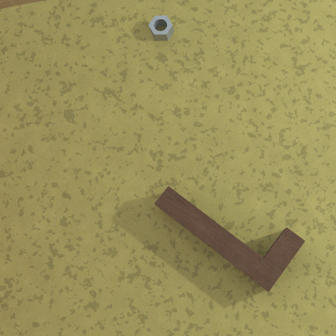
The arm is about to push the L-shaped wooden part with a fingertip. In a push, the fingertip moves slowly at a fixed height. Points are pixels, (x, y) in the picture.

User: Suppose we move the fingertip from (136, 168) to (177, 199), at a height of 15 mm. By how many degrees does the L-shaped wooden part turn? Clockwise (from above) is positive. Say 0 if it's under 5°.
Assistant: 0
